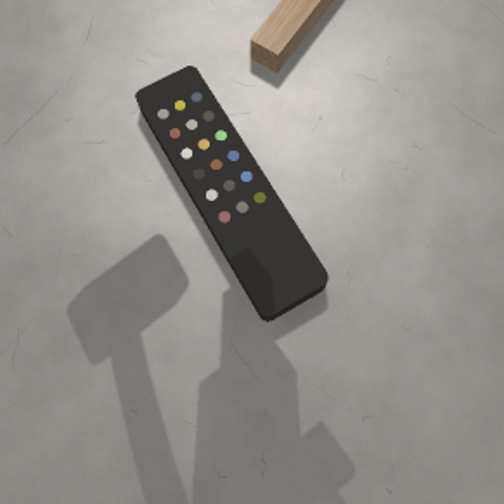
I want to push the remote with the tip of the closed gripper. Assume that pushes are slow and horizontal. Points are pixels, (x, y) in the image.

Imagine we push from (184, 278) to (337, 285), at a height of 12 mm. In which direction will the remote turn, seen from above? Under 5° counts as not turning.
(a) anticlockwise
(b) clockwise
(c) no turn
a
